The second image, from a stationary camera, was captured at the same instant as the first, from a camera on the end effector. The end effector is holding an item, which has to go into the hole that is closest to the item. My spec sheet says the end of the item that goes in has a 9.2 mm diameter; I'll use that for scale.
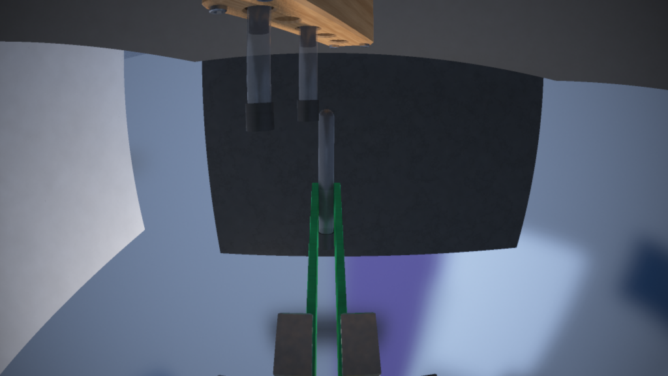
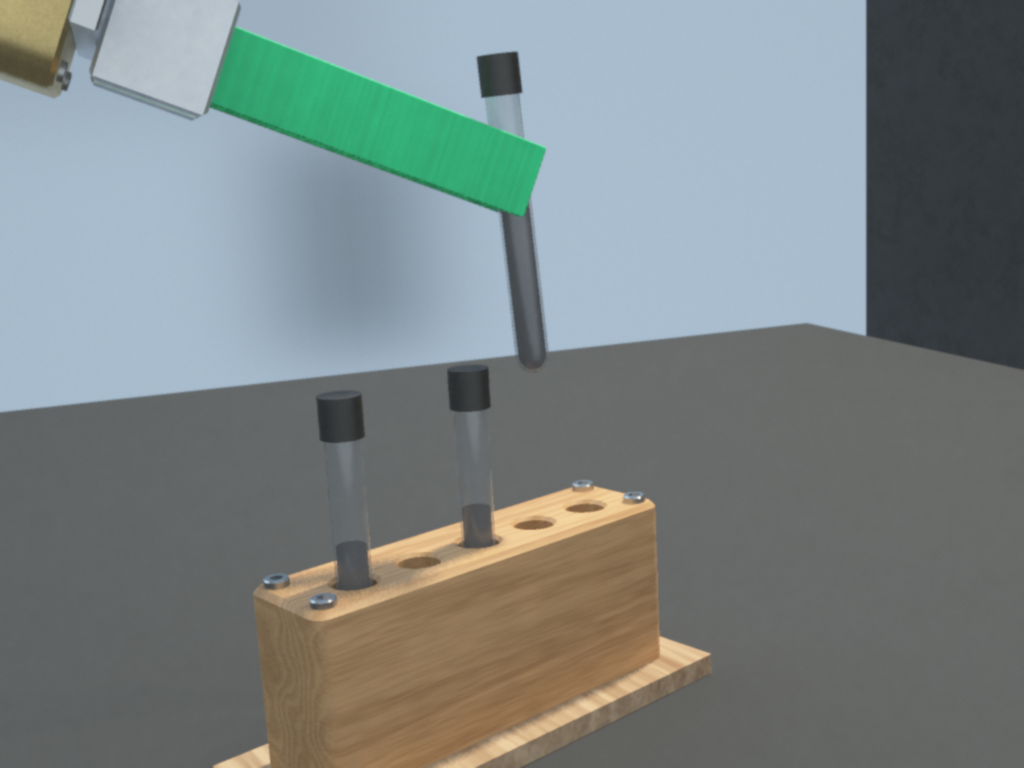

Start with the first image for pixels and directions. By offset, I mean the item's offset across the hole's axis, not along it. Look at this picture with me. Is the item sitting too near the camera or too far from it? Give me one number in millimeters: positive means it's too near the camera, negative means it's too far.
-2.9 mm

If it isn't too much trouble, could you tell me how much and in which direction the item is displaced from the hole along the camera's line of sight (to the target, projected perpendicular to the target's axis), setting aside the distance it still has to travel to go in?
2.9 mm away from the camera

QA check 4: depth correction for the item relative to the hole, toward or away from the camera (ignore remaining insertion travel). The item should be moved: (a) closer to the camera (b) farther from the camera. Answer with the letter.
a

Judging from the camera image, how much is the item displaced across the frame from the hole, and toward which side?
0.9 mm toward the right

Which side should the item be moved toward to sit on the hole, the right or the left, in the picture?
left

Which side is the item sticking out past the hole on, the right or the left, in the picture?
right

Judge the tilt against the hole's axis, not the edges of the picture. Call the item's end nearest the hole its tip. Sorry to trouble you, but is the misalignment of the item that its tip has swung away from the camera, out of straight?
Yes

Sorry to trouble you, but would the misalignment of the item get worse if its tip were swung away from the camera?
Yes
